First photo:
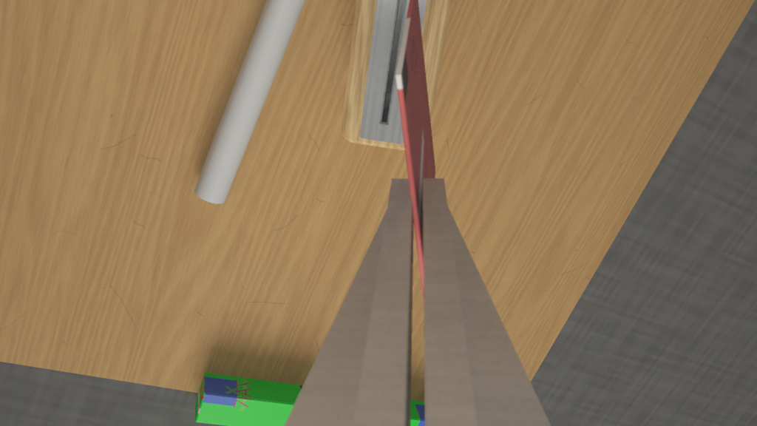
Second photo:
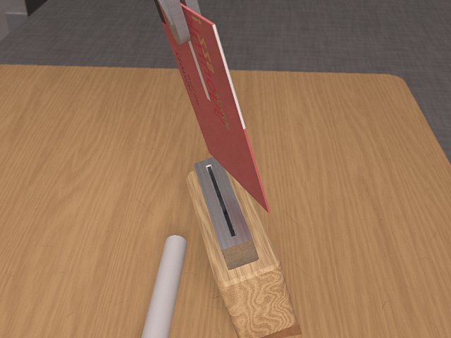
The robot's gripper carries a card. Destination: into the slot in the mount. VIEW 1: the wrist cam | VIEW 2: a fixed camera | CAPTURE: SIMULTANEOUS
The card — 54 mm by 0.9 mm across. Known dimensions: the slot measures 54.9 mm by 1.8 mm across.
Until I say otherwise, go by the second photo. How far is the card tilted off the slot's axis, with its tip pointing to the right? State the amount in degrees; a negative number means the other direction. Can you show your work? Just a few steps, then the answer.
Tip at (237, 180)
50 mm back along its center line: (206, 87)
If it were straight, that would be at (207, 84)
The difference has a component of 1.7 px to the left
At about 2.57 px/mm, that's 1.7 / 2.57 = 0.7 mm
Its back end leans asin(0.7 / 50) = 1° that way, so its tip points to the right
So: 1

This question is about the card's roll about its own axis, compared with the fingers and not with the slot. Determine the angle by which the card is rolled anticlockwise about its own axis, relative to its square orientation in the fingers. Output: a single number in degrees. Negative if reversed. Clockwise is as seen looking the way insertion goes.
5

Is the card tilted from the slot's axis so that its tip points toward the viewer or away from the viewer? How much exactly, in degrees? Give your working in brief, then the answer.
If it were straight, the card would be seen about 52° from end-on
It's seen about 49° from end-on
Its back end leans 52 - 49 = 3° toward the viewer, so its tip points away from the viewer
So: Away, 3°

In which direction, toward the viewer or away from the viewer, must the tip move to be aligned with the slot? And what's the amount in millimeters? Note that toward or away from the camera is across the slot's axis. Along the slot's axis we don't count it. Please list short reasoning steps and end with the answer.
Tip at (237, 180), slot at (219, 197)
Gap along the axis ≈ 13.2 mm
Pushed straight in, it lands at (244, 202)
Its miss has a component of 11.9 px toward the viewer
Scale that way ≈ 1.37 px/mm
Offset = 11.9 / 1.37 = 8.7 mm
So: Away, 8.7 mm

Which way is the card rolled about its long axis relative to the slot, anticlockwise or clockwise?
Anticlockwise

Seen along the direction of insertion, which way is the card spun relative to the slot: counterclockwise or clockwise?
It's spun counterclockwise.
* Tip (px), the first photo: (424, 80)
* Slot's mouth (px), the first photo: (396, 34)
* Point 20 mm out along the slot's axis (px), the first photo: (394, 48)
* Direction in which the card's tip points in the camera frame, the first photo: [0.07, -0.47, 0.88]
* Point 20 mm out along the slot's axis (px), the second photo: (208, 164)
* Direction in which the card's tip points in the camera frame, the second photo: [0.25, 0.73, 0.63]
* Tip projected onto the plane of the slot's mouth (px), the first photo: (424, 69)

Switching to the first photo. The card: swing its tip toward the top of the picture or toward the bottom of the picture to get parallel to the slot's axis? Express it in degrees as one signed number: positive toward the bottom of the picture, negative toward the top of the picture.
3

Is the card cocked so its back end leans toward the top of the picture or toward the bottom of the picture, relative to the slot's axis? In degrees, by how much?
Down, 3°
